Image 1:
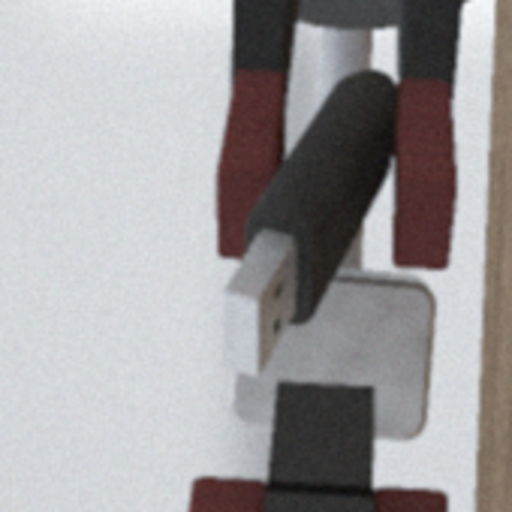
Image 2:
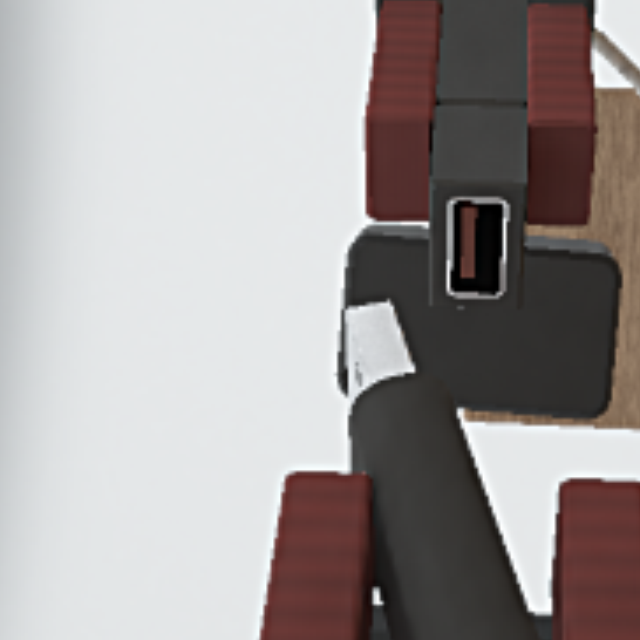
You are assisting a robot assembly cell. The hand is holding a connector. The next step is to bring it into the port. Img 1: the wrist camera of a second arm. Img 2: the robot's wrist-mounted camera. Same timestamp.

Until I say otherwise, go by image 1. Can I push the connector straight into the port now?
No. Swing the connector's back end 17° left, pivoting on its leading end. Shift the connector 10.0 mm right. Then push it straight in.
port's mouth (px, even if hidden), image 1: x=323, y=440
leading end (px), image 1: x=240, y=335
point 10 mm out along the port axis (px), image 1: x=327, y=370
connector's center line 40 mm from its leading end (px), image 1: x=354, y=143
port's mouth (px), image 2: x=476, y=248
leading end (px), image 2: x=369, y=348
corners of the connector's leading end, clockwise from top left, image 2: x=344, y=307, x=391, y=298, x=392, y=387, x=347, y=396
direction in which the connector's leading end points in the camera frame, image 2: [-0.29, -0.57, 0.77]
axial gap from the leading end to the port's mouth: 14.1 mm
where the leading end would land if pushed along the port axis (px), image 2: x=380, y=250
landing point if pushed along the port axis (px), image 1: x=227, y=430

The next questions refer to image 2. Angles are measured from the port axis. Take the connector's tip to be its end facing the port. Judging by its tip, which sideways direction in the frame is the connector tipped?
Left
